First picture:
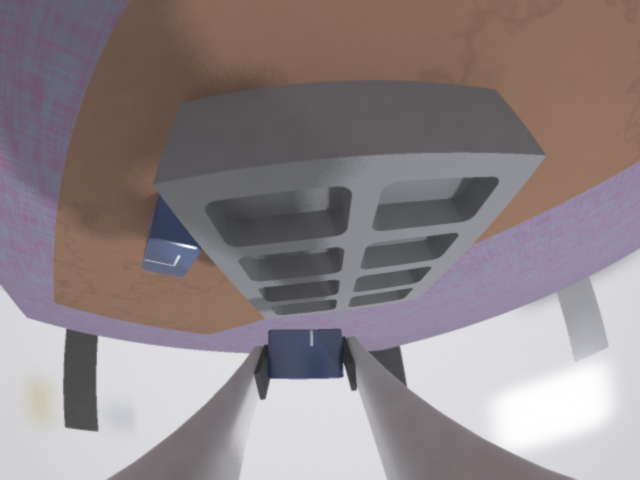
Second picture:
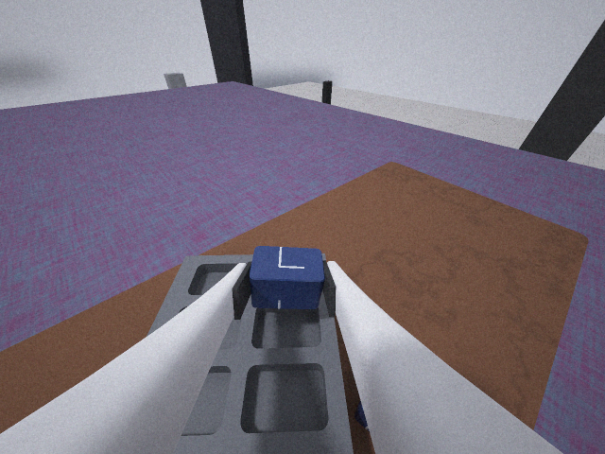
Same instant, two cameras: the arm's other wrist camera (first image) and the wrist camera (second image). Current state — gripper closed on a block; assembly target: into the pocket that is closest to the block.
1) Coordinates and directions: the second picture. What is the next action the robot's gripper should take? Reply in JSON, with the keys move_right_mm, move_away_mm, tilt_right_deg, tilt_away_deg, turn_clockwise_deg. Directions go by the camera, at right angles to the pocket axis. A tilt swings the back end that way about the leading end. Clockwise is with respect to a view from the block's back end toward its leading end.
{"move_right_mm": -0.9, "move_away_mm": -9.8, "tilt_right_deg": -6, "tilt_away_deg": -3, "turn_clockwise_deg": 0}
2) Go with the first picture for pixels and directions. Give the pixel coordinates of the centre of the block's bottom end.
(305, 331)
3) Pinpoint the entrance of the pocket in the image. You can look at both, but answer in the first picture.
(300, 291)
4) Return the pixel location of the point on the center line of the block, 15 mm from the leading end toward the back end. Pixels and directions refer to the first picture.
(306, 361)
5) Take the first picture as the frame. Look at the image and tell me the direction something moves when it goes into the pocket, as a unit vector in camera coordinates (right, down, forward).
[-0.12, -0.87, 0.47]
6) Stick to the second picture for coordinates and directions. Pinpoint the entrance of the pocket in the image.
(286, 324)
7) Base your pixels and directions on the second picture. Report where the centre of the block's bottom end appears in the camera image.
(285, 291)
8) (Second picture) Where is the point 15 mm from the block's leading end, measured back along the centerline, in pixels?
(287, 272)
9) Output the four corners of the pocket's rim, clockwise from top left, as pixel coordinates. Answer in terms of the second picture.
(256, 304), (318, 303), (322, 346), (250, 348)
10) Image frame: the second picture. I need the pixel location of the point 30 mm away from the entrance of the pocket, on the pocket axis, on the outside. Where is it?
(284, 294)
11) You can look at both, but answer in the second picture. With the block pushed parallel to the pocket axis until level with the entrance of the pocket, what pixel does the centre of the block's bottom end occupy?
(287, 307)
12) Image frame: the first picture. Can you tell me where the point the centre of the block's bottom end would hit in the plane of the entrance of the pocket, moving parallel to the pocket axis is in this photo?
(302, 297)
